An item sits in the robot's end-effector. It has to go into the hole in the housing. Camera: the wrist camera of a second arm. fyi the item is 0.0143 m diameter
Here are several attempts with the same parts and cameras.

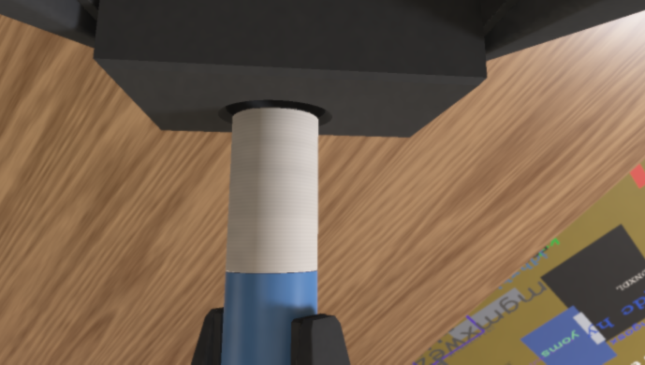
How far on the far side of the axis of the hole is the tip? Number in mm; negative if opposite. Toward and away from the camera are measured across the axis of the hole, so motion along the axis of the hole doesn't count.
0.0

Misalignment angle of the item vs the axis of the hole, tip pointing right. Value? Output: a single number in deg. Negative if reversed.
0.0
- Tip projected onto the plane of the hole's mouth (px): (275, 117)
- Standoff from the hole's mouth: 0.2 mm

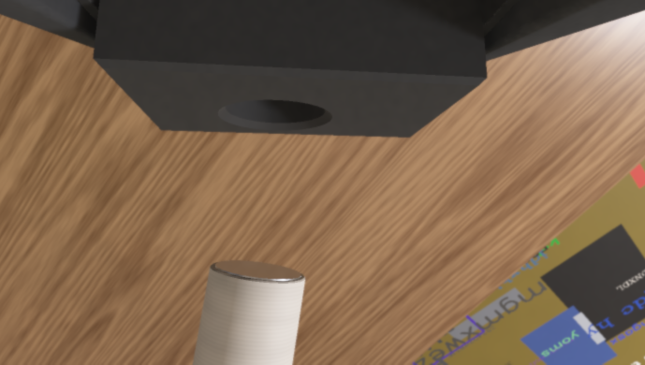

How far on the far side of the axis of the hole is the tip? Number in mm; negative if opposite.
-3.0

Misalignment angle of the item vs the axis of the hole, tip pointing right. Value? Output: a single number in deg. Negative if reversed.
+7.8
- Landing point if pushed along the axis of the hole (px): (263, 111)
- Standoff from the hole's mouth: 24.6 mm

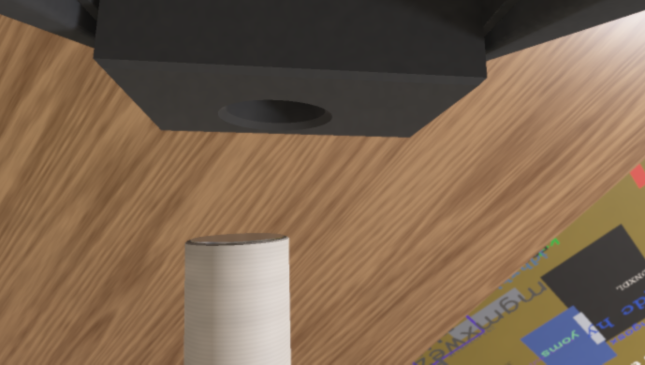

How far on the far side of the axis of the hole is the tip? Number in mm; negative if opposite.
-7.5

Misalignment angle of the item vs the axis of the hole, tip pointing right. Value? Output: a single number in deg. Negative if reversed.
-2.4
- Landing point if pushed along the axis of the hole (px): (243, 102)
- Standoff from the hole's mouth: 20.0 mm

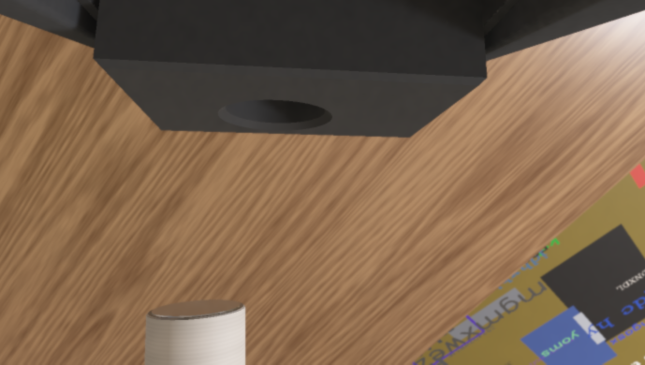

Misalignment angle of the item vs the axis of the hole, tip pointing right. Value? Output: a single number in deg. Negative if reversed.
-2.3
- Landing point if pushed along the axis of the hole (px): (208, 115)
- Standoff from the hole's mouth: 30.3 mm

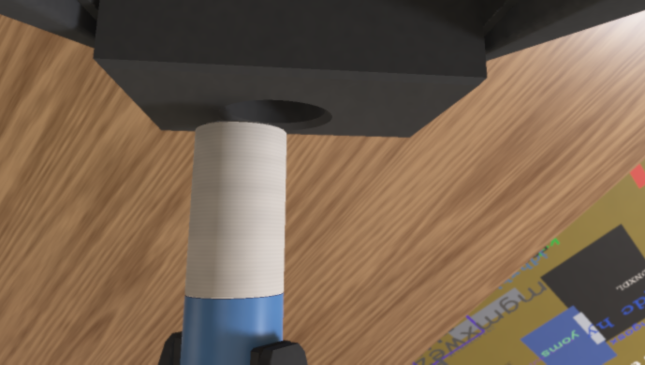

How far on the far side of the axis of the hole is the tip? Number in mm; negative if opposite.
-2.4

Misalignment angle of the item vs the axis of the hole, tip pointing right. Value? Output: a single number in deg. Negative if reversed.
0.0
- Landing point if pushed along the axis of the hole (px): (242, 111)
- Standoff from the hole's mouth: 3.2 mm

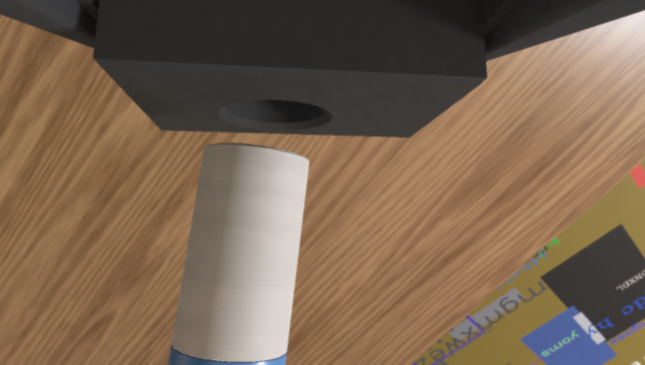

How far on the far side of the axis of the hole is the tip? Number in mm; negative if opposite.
-12.8

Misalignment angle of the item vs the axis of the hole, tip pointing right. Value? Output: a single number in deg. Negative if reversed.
+6.1
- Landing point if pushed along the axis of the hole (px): (259, 92)
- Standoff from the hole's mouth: 8.8 mm

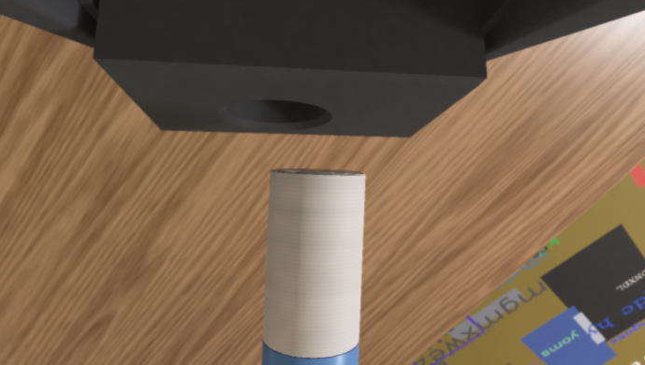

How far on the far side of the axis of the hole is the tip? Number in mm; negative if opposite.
-7.0

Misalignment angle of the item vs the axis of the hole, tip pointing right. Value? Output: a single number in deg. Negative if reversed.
+1.7
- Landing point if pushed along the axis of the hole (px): (318, 105)
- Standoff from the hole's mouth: 10.1 mm

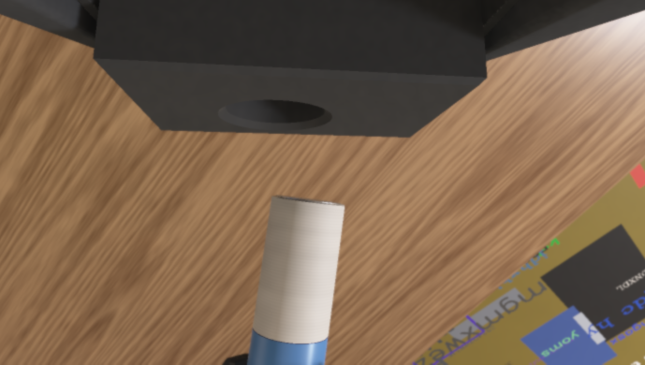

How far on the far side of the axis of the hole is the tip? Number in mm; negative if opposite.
+14.4

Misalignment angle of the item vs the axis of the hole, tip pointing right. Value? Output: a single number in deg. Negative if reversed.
+7.1
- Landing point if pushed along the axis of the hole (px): (309, 136)
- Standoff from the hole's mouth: 12.5 mm
